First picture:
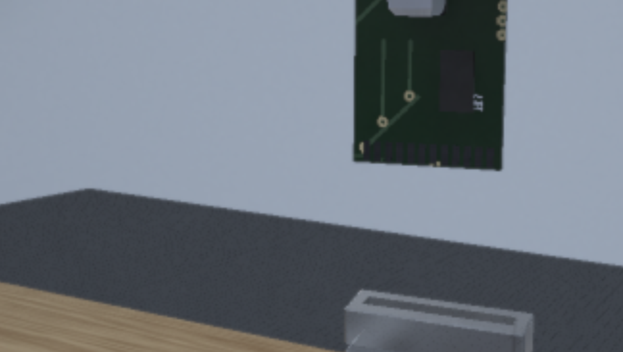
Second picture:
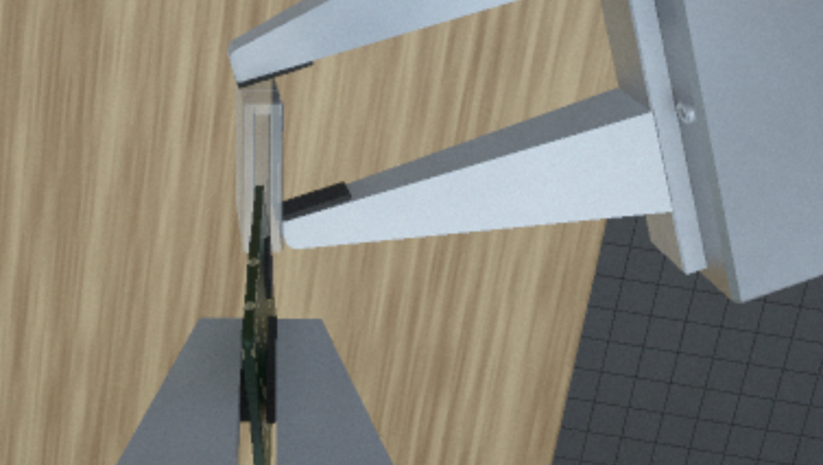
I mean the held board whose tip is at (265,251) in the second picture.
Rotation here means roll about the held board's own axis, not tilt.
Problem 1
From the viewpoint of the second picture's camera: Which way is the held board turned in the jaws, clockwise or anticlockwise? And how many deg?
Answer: 5° anticlockwise
